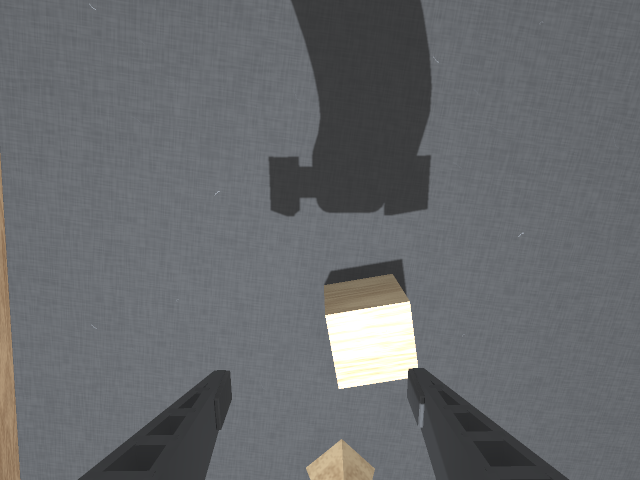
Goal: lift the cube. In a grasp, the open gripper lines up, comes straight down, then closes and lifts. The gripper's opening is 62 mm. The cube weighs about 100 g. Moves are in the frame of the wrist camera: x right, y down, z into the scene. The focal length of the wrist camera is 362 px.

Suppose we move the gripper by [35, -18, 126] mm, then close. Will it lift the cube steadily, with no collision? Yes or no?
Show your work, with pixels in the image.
Open fingertips: [325, 286] and [414, 285]
Their height above the table: 34 mm
Way in: clear.
The fingers overlap it by 21 mm from their tips.
They meet a corner or a slope.
That's too steep for friction to hold.
Answer: No

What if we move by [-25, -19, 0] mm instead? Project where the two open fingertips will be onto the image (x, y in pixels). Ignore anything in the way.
[159, 329] and [336, 327]

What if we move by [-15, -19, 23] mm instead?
[210, 317] and [358, 315]

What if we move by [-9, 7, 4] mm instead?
[210, 399] and [381, 397]

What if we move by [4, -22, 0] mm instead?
[242, 322] and [418, 320]
